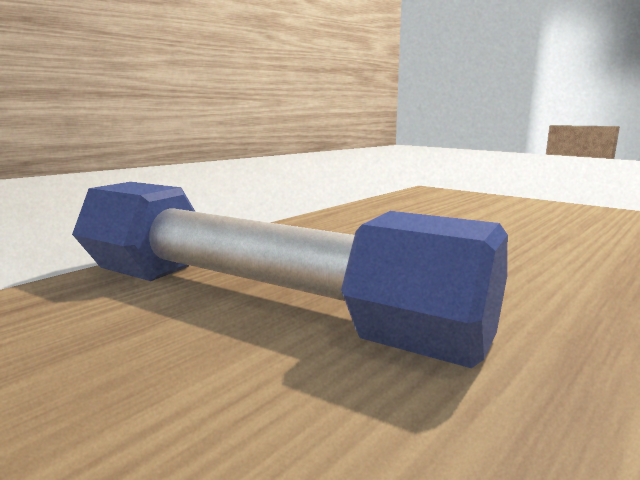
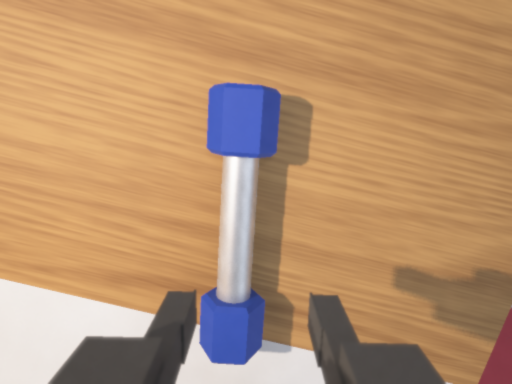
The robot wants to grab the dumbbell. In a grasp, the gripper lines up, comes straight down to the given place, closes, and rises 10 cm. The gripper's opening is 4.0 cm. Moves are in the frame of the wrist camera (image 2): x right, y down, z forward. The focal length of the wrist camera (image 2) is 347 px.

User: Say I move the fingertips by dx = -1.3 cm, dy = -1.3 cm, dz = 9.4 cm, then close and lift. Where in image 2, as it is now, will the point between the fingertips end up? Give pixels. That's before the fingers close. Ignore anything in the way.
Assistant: (233, 237)

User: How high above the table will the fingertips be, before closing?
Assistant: 4.0 cm

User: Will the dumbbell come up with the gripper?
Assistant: No.

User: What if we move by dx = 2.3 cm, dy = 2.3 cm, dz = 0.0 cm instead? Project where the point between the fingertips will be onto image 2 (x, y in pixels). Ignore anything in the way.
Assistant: (317, 373)

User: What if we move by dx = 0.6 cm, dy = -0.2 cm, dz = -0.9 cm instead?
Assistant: (270, 311)

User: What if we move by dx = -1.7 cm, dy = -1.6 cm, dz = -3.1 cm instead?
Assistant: (187, 285)

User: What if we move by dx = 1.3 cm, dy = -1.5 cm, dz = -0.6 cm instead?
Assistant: (289, 269)

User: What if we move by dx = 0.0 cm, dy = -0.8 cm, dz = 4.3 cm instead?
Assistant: (253, 260)

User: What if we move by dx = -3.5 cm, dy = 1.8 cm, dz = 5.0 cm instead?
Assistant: (183, 310)

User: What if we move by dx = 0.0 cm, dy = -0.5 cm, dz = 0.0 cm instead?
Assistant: (252, 295)
